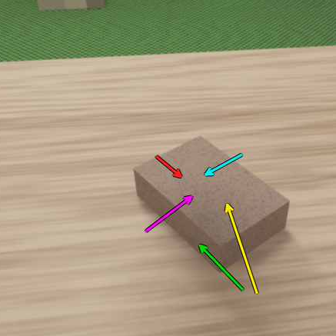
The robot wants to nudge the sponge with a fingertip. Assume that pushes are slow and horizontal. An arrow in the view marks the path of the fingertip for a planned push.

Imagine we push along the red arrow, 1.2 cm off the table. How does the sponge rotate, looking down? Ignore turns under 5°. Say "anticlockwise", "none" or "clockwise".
none
